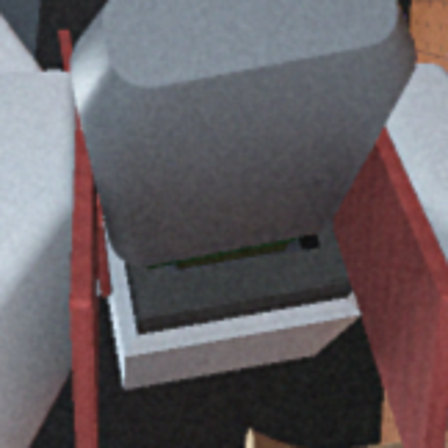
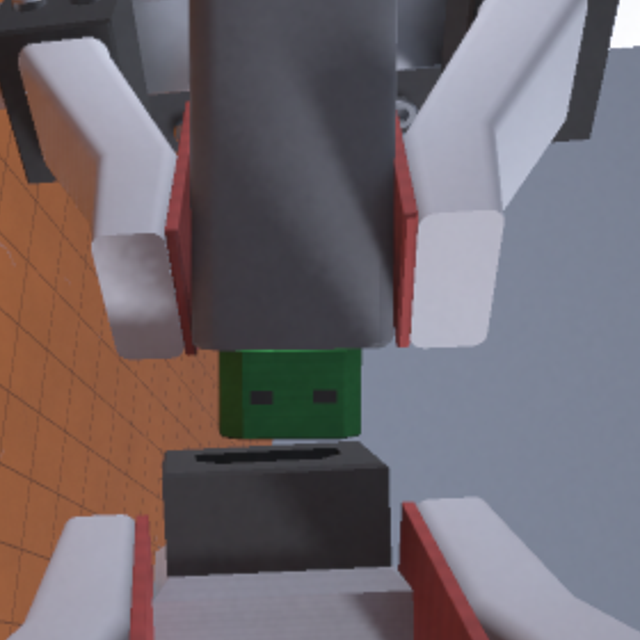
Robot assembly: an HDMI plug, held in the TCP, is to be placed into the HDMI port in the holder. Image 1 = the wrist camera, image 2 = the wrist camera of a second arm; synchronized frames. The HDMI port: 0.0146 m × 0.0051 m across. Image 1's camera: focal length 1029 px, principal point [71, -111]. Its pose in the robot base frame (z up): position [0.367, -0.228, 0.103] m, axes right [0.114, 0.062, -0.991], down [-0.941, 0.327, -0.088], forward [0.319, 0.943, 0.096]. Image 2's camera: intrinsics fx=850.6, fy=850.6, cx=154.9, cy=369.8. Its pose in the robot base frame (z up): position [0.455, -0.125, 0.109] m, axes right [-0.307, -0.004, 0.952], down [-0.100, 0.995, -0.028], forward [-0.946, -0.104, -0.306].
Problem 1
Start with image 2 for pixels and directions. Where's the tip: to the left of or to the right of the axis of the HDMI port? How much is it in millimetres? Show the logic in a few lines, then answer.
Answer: Tip at [289, 436], HDMI port at [267, 456]
Gap along the axis ≈ 1.9 mm
Pushed straight in, it lands at [290, 455]
Its miss has a component of 22.8 px right
Scale that way ≈ 10.03 px/mm
Offset = 22.8 / 10.03 = 2.3 mm
Answer: Right, 2.3 mm

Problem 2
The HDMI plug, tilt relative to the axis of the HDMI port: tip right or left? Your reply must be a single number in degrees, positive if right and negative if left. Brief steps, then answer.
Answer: Tip at [289, 436]
30 mm back along its center line: [290, 130]
If it were straight, that would be at [277, 130]
The difference has a component of 13.5 px right
At about 10.48 px/mm, that's 13.5 / 10.48 = 1.3 mm
Its rear end leans asin(1.3 / 30) = 2° that way, so its tip points left
Answer: -2

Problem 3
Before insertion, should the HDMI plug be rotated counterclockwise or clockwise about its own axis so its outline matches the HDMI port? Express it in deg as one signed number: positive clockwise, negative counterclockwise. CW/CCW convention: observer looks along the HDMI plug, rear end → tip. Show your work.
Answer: Across its tip, its midline runs from [220, 437] to [359, 435]
Matched to the HDMI port, that would run from [220, 436] to [359, 435]
So it's rolled about 0°
Answer: 0
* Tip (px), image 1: [215, 231]
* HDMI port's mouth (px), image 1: [237, 233]
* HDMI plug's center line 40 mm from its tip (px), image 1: [238, 76]
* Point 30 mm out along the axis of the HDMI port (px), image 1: [278, 131]
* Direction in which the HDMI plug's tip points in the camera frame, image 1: [0.08, 0.51, 0.85]
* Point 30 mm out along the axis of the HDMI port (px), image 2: [254, 152]
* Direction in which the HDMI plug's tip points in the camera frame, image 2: [0.01, 0.99, 0.10]
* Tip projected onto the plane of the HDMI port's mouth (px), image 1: [213, 235]
